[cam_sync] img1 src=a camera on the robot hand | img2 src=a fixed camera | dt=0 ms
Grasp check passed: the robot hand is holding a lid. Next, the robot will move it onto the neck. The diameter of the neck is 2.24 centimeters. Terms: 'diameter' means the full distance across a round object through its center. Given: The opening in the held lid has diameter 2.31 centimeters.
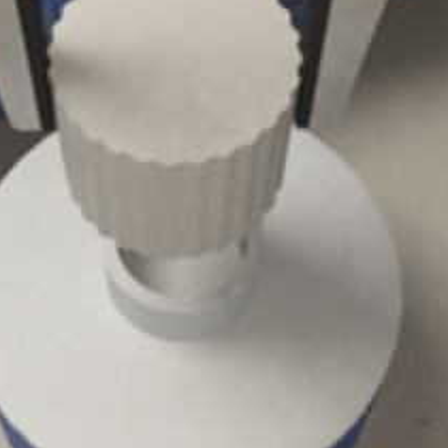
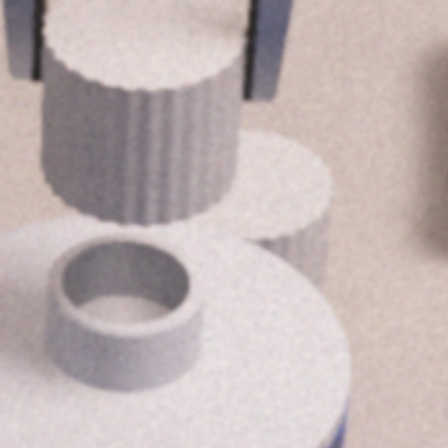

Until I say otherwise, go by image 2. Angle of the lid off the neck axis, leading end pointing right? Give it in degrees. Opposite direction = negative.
0

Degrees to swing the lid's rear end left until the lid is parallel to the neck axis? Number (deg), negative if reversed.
0
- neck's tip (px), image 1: [181, 237]
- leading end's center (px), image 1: [174, 160]
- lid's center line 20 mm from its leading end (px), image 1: [174, 69]
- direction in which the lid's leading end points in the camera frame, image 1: [0.02, 0.46, 0.89]
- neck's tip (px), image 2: [126, 282]
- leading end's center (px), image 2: [138, 165]
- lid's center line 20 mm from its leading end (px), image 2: [144, 46]
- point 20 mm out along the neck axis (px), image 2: [131, 170]
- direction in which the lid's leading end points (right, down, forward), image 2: [0.02, 0.75, 0.67]
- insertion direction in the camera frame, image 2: [0.02, 0.74, 0.68]
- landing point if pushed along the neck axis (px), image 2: [133, 282]
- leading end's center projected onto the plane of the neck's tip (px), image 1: [174, 237]

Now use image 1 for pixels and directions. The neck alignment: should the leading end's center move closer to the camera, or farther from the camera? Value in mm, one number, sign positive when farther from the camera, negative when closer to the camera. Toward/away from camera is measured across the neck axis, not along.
0
